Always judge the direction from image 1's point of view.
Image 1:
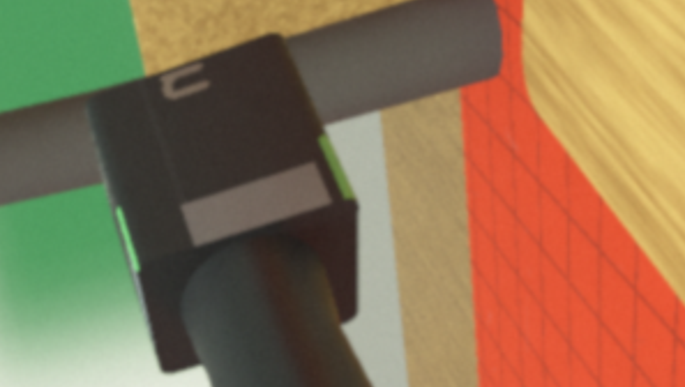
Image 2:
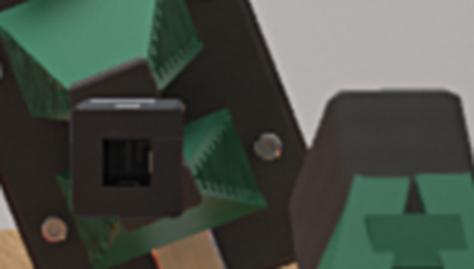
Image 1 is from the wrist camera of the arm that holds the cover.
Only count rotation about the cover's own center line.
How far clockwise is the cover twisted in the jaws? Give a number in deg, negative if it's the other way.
-21

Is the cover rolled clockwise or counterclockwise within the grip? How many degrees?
Counterclockwise, 21°
